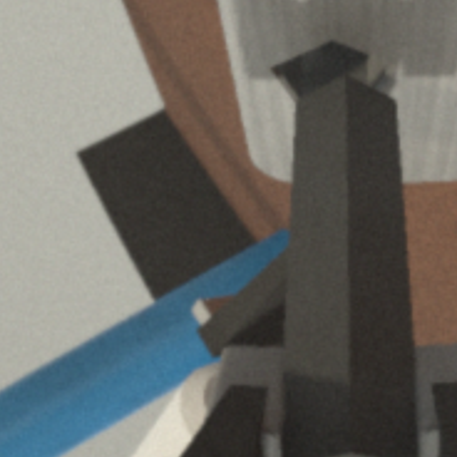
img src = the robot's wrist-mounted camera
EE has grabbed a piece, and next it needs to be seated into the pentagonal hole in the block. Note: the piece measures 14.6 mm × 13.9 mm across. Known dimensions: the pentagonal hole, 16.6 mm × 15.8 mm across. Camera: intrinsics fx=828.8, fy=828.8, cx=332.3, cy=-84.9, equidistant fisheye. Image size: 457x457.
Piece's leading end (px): (346, 111)
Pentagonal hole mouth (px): (333, 78)
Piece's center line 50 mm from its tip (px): (350, 434)
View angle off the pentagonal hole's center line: 56.5°
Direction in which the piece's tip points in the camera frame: [0.00, -0.54, 0.84]
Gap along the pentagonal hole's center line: 2.8 mm
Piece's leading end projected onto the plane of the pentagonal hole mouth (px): (345, 95)

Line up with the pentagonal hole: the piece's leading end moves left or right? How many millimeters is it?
Left, 1.7 mm

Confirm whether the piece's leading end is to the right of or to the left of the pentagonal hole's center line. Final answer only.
Right

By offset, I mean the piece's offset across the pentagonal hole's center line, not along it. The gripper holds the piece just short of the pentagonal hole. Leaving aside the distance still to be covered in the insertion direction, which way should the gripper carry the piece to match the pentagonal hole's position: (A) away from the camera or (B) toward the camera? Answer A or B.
B

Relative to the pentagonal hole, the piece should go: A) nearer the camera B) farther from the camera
A

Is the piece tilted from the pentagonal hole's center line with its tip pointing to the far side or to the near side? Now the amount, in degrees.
Far side, 12.8°
